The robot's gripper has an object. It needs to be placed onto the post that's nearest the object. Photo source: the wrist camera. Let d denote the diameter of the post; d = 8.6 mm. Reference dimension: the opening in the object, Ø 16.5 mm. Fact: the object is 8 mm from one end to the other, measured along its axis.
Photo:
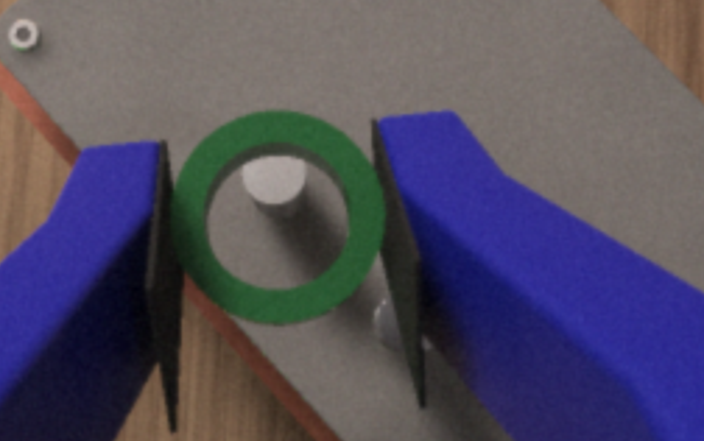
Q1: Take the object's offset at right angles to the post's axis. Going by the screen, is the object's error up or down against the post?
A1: The error is down on the screen.

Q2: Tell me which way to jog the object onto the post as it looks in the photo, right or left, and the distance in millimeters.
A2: Left, 1.3 millimeters

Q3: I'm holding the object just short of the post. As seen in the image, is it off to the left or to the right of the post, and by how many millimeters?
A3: To the right, 1.3 mm

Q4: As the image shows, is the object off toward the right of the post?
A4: Yes
